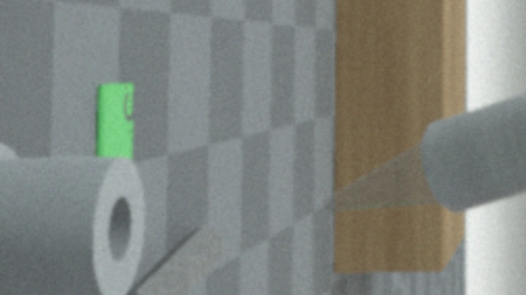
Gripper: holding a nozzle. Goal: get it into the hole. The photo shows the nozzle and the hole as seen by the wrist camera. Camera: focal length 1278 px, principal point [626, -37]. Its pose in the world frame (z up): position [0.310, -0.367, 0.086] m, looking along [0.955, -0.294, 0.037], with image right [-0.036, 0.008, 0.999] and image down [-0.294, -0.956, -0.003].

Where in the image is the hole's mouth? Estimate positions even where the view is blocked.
[120, 228]
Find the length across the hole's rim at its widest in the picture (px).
66 px
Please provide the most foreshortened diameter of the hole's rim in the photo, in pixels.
22 px
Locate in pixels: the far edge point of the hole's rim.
[131, 228]
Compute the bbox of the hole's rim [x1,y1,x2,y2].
[108, 196, 131, 261]
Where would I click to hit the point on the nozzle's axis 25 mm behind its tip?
[495, 152]
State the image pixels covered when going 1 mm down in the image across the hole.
7.1
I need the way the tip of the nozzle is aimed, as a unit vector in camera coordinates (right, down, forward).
[-0.93, 0.32, 0.20]
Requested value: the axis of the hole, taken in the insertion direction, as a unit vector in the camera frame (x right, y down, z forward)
[-1.00, 0.00, -0.04]
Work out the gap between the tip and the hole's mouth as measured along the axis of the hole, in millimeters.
32 mm
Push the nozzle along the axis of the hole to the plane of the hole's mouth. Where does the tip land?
[88, 207]
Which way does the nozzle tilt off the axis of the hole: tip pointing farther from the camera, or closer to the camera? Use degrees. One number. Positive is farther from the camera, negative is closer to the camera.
17.5
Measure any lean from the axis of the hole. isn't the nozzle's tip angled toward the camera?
no
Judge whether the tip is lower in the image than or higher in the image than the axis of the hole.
Higher
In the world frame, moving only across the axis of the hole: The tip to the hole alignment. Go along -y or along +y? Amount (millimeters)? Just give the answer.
-y, 9 mm
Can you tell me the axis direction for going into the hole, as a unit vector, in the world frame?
[0.00, 0.00, -1.00]
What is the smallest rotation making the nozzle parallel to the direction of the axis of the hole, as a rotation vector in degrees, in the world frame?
[22, 8, 0]
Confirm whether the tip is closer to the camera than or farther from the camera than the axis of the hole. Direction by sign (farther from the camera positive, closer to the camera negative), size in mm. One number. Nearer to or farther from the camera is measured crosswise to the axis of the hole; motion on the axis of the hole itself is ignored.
-13
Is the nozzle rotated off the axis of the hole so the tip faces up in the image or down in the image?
Down
